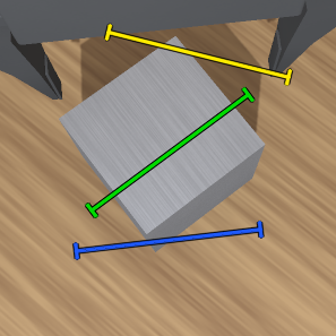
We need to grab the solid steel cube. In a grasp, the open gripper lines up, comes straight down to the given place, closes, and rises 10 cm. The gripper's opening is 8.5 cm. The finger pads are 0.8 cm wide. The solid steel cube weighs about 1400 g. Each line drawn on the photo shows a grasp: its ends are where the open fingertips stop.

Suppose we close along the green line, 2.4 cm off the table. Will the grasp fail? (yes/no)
no
